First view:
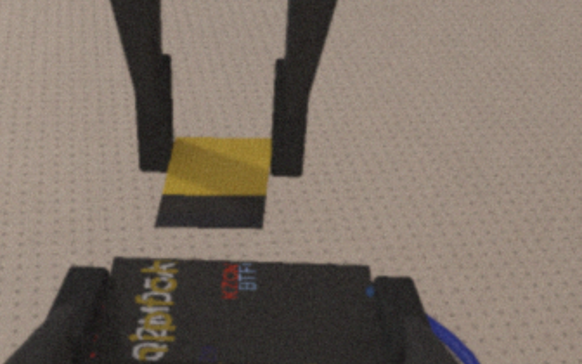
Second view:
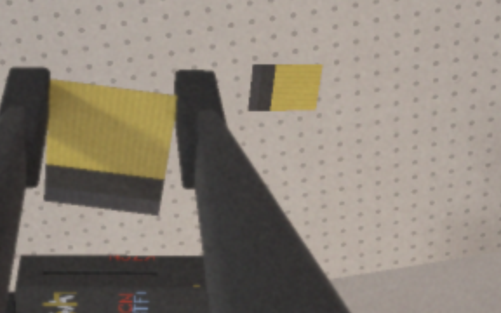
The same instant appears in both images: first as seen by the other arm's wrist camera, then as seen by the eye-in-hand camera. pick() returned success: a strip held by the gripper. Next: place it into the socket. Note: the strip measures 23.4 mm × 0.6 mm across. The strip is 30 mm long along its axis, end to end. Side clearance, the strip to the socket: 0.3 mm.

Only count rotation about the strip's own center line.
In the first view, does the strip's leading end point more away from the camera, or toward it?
toward

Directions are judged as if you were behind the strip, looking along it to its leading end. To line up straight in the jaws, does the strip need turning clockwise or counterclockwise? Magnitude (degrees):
counterclockwise, 6°

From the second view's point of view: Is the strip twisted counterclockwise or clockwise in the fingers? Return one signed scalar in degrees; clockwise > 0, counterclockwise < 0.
6

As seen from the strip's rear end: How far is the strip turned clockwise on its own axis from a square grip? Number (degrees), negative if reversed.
6

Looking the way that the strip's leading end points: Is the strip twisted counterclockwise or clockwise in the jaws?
clockwise
